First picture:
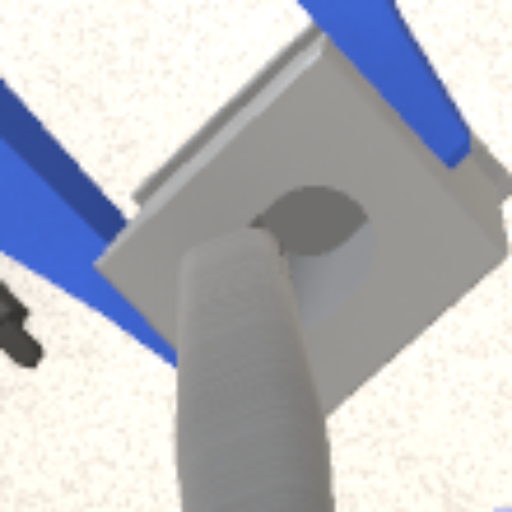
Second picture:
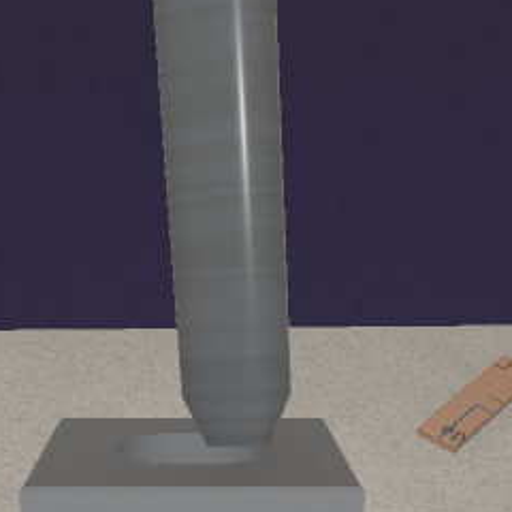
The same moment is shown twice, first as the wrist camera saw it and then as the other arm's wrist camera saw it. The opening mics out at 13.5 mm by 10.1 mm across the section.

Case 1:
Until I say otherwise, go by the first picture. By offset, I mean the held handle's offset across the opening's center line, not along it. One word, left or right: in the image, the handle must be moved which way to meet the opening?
right

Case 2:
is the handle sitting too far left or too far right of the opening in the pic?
too far left

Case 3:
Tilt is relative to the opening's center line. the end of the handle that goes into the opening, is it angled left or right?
left

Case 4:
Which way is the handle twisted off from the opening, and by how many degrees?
Clockwise, 23°
